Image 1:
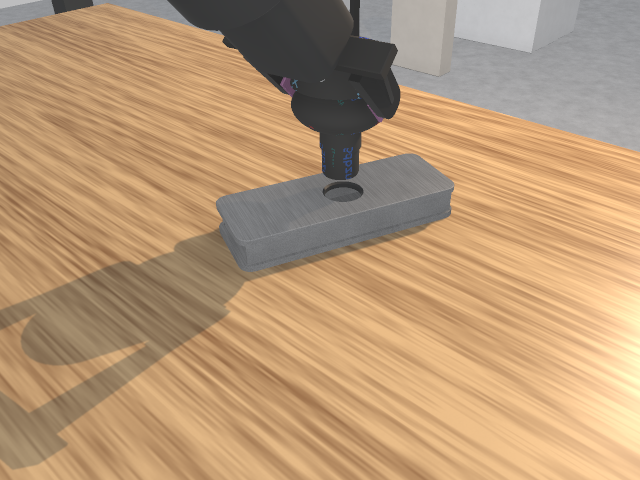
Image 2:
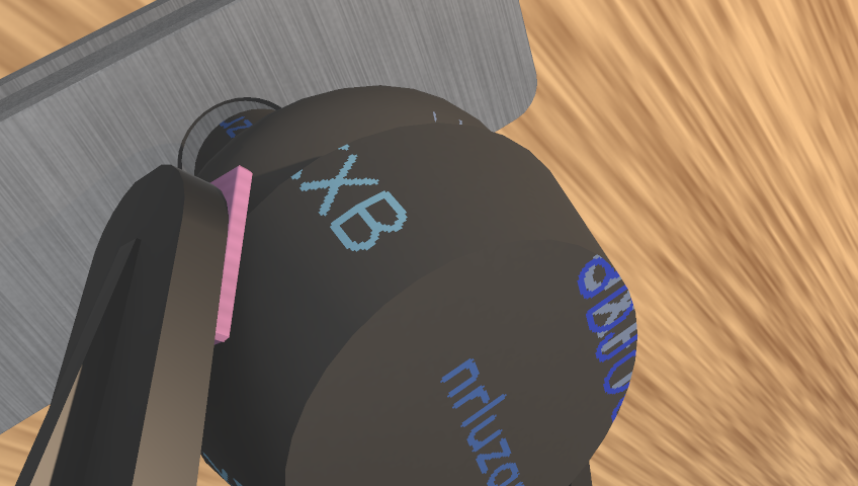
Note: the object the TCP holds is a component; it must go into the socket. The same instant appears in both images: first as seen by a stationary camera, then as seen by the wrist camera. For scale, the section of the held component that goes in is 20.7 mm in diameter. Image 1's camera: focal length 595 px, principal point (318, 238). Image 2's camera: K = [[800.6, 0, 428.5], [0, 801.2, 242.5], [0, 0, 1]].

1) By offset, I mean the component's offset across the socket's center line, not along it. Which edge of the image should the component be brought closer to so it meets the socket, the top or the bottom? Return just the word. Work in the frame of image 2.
bottom
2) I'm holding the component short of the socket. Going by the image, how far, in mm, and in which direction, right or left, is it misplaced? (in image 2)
1.1 mm, left
